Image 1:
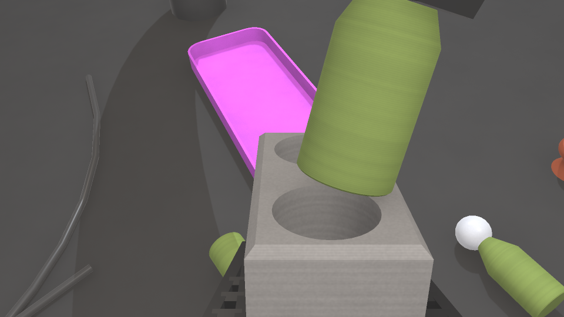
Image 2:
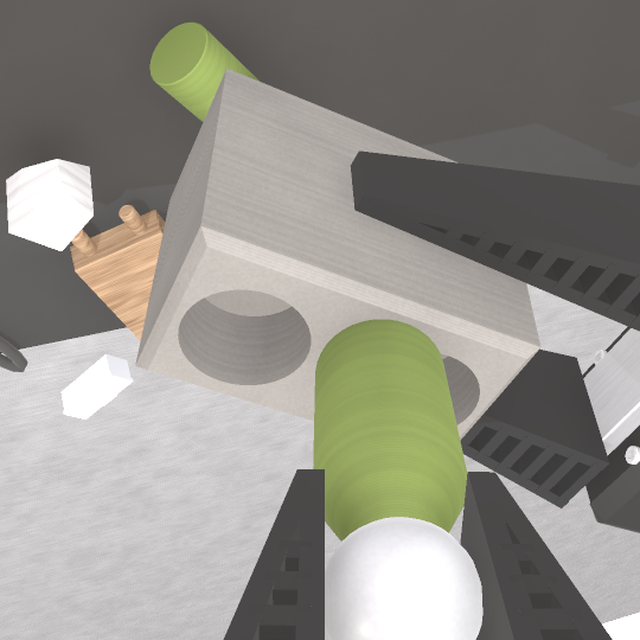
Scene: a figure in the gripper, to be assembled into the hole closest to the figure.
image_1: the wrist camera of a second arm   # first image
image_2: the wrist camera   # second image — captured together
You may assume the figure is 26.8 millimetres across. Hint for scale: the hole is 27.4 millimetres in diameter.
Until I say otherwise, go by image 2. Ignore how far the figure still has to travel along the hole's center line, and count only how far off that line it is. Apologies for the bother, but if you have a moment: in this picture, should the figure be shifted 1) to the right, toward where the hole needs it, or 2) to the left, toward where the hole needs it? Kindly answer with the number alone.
1
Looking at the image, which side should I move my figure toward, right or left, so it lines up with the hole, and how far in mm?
Right, 8 mm
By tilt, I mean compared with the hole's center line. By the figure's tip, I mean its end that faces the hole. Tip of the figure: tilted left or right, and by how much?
Left by 2°
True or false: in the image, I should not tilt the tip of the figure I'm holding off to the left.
True
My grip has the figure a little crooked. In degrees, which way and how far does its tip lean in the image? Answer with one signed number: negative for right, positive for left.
2°
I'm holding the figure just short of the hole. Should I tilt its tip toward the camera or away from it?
Toward the camera.
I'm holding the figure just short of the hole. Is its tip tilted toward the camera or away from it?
Away from the camera.
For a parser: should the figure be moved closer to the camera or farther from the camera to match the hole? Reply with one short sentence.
It should be moved farther from the camera.
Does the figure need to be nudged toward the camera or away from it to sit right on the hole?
Away from it
